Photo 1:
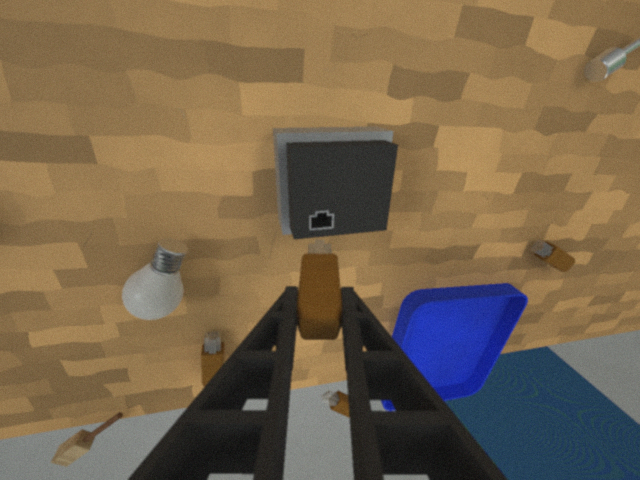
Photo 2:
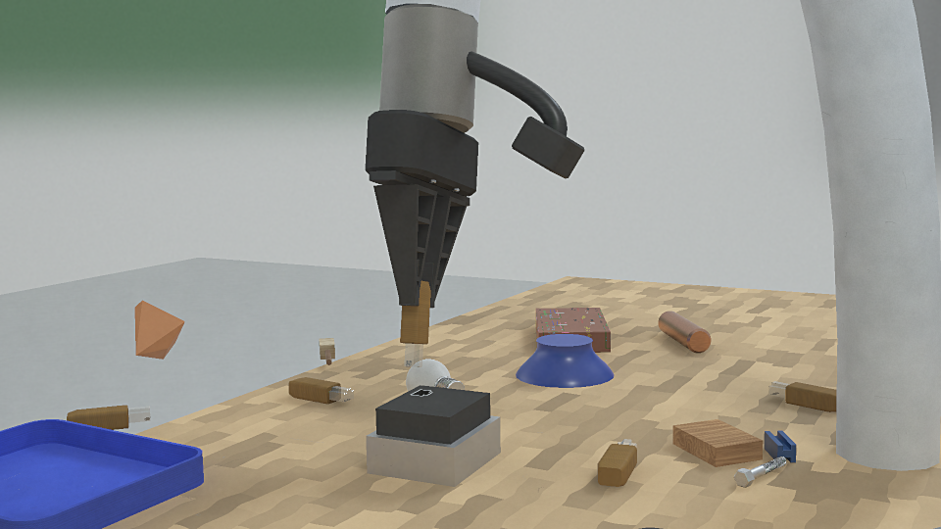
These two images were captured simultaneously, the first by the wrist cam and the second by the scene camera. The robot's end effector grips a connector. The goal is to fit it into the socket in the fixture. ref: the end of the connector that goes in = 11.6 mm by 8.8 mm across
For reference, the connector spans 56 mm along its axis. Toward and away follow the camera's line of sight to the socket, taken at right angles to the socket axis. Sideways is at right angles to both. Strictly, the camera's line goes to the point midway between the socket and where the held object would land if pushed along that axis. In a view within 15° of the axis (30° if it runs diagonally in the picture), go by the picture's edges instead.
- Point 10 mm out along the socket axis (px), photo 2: x=420, y=377
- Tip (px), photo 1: x=319, y=248
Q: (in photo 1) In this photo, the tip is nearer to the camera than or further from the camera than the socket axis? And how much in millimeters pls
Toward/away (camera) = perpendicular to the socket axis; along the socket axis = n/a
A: 5.3 mm further
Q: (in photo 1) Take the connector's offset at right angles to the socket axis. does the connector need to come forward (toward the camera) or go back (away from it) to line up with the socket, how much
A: forward, 5.3 mm
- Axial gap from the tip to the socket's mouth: 15.3 mm
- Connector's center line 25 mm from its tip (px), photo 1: x=319, y=277
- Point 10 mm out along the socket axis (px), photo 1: x=326, y=229
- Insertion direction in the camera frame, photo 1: [-0.23, -0.46, 0.86]
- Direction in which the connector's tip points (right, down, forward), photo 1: [0.00, -0.50, 0.86]
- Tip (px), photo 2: x=412, y=366
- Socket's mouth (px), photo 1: x=321, y=222
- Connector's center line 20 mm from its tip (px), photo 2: x=414, y=335
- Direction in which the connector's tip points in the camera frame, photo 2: [-0.05, 1.00, -0.08]
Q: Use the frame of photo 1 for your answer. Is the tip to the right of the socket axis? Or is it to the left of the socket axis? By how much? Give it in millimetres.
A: 7.8 mm left
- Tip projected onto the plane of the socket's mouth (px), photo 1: x=313, y=235
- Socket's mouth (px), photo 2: x=421, y=392
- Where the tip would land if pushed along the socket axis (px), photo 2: x=413, y=389
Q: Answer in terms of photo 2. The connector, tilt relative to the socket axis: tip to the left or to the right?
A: Left
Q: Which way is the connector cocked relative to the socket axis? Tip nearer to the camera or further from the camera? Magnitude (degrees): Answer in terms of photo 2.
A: 13 degrees nearer
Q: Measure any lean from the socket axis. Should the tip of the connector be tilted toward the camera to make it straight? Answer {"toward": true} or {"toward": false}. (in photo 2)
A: {"toward": false}
